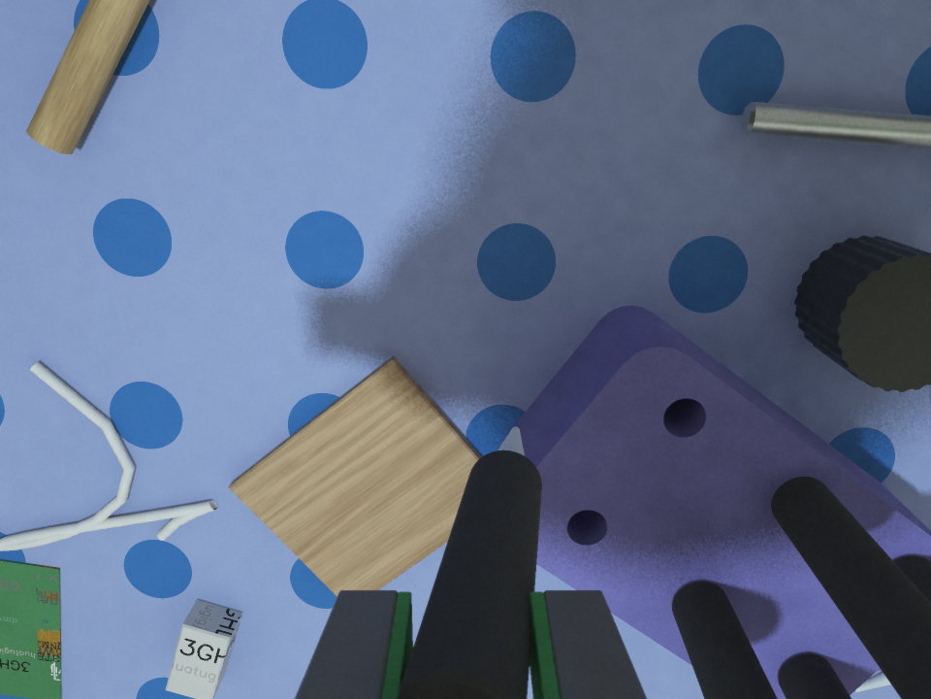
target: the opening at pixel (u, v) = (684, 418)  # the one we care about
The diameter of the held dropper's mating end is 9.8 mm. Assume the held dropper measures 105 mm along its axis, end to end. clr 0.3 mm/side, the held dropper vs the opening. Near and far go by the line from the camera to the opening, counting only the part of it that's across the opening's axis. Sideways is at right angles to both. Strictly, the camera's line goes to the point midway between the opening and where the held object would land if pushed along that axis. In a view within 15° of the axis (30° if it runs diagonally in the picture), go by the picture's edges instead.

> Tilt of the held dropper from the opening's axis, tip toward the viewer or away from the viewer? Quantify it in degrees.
away, 7.5 degrees

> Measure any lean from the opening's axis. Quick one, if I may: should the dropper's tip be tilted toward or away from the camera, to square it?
Toward

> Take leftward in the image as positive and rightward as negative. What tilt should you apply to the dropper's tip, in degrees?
3.4°

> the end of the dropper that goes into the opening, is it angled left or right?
right
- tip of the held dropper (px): [515, 430]
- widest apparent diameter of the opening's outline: 43 px
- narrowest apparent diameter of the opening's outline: 38 px
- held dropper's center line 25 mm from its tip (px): [508, 467]
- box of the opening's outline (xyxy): [663, 398, 706, 437]
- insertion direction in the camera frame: [0.02, -0.31, 0.95]
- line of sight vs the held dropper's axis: 18.6 degrees
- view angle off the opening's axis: 27.2 degrees
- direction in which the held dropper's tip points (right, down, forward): [0.12, -0.21, 0.97]
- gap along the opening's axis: 1.3 mm
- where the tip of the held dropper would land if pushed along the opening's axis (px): [515, 428]
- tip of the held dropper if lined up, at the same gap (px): [686, 420]
